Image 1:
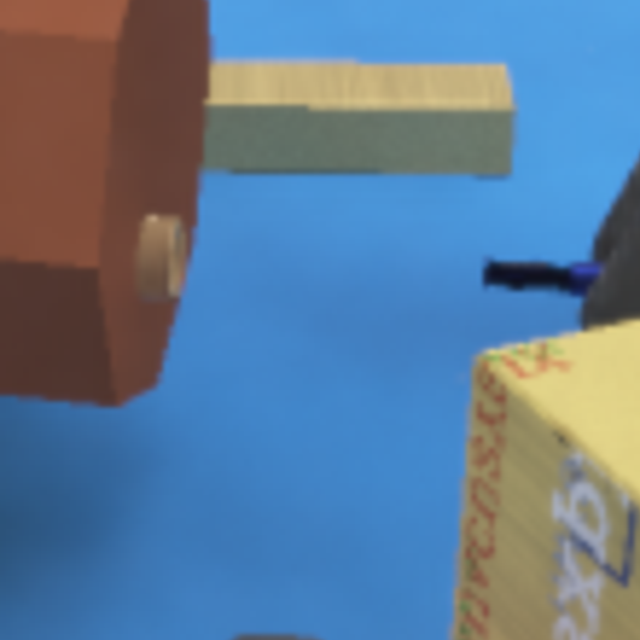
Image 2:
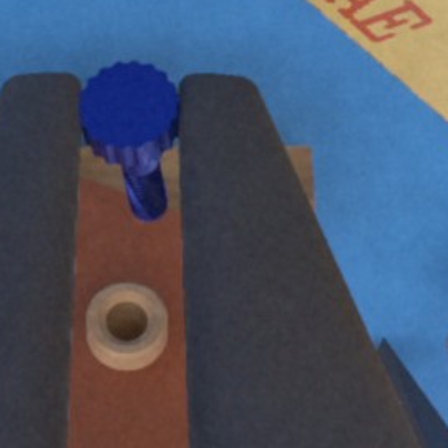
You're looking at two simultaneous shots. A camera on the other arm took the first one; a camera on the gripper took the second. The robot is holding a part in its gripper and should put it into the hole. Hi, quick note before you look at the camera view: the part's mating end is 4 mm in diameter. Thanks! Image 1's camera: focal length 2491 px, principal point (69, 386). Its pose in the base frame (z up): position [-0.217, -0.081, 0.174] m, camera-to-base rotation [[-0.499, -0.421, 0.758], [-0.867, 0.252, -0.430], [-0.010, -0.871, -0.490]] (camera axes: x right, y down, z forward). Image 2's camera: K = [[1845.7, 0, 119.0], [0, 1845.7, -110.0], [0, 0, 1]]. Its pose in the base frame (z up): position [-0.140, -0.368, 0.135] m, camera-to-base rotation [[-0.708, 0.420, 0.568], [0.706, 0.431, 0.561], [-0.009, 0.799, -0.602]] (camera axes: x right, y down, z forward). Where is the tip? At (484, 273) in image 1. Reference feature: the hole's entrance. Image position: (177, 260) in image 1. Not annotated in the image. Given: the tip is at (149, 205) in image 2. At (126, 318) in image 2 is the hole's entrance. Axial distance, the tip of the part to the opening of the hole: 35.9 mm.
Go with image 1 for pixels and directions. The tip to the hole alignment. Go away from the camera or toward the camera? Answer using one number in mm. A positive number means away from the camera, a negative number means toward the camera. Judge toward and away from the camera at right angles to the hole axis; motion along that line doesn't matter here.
+4.2
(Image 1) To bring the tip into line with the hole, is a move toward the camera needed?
no
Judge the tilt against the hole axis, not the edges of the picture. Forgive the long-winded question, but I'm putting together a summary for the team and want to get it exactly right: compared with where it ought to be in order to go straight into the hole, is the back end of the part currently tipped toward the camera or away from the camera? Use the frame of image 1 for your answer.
Away
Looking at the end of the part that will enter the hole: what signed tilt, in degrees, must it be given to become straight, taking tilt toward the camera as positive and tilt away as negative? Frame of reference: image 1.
-4.8°
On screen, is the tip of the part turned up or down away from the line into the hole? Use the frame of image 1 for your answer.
down
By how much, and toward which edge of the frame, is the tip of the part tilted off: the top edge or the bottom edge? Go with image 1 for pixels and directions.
2.3° toward the bottom edge
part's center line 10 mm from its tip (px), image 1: (574, 278)
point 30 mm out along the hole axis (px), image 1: (432, 286)
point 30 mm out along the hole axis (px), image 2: (122, 199)
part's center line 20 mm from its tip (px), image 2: (128, 105)
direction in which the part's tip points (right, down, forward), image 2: [0.11, 0.60, 0.79]
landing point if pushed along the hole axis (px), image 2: (151, 347)
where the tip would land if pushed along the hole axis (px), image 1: (172, 242)
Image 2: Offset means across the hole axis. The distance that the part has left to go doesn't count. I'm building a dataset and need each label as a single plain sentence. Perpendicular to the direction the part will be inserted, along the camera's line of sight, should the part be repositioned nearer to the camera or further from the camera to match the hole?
It should be repositioned further from the camera.
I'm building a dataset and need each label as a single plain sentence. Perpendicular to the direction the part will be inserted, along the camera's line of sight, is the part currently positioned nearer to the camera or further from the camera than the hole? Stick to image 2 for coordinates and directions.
It is positioned nearer to the camera.
